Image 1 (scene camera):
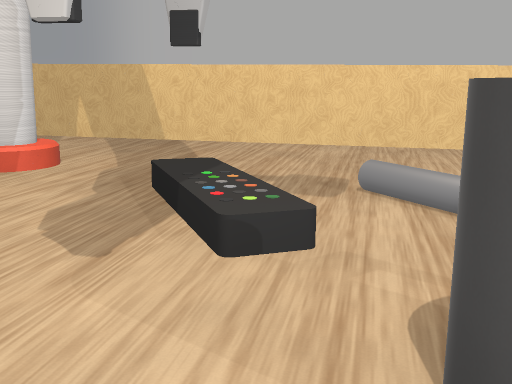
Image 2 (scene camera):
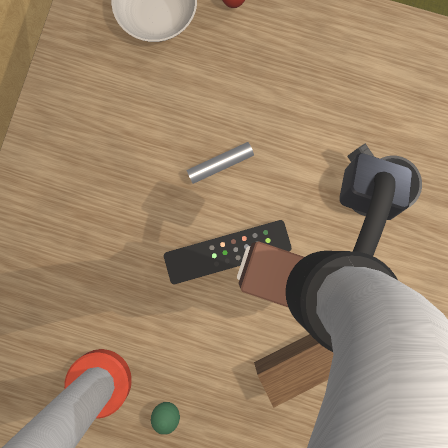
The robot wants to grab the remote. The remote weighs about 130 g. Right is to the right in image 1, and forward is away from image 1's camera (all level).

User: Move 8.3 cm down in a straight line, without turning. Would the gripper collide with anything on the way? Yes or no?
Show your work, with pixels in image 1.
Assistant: Path of the gripper's tip: (136, 36) to (142, 231)
Height above the table: 9.3 cm to 1.0 cm
After 7.4 cm, a finger hits the remote at (184, 187).
Answer: Yes
